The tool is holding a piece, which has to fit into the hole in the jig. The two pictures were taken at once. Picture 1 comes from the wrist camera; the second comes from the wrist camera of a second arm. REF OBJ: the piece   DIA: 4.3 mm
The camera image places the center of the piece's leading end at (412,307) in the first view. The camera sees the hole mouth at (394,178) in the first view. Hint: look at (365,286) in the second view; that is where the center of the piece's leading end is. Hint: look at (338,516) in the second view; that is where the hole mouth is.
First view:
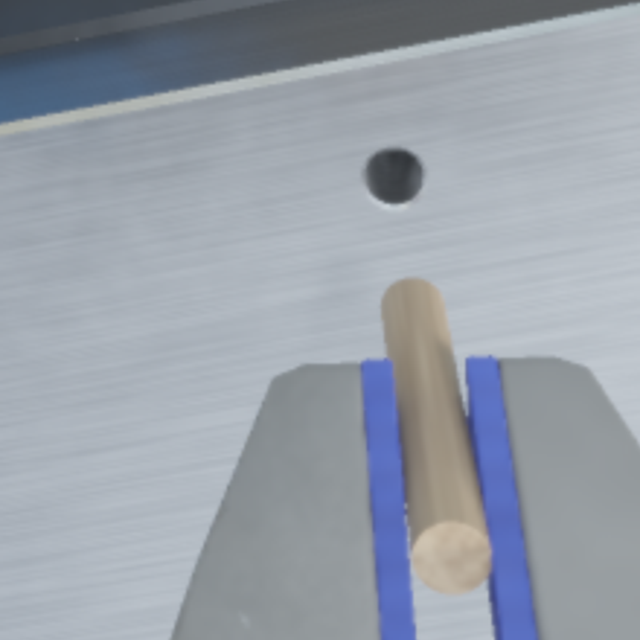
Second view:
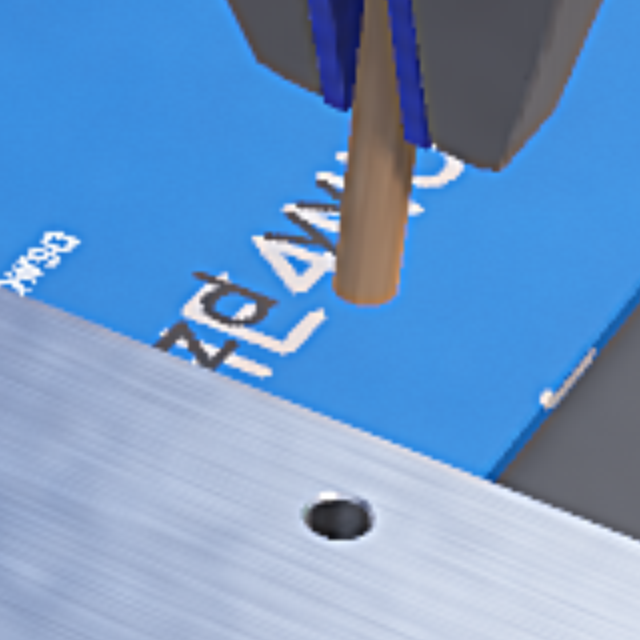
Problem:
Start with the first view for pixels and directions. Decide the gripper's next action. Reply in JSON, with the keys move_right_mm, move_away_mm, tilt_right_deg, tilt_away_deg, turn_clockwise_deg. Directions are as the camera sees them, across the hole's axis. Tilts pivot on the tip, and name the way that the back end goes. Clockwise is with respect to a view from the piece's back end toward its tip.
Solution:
{"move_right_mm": 0.0, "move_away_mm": -0.1, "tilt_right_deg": 0, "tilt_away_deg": 0, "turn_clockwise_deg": 0}
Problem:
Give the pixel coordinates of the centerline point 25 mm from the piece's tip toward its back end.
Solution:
(448,531)
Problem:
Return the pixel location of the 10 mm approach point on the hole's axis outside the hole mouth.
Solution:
(403,239)
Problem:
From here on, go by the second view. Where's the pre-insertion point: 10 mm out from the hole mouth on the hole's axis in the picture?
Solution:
(351,403)
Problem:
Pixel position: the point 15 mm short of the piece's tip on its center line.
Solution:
(390,84)
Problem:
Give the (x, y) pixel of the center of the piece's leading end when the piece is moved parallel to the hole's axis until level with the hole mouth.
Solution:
(338,516)
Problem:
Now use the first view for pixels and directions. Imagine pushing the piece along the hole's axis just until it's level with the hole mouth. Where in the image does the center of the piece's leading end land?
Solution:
(394,179)
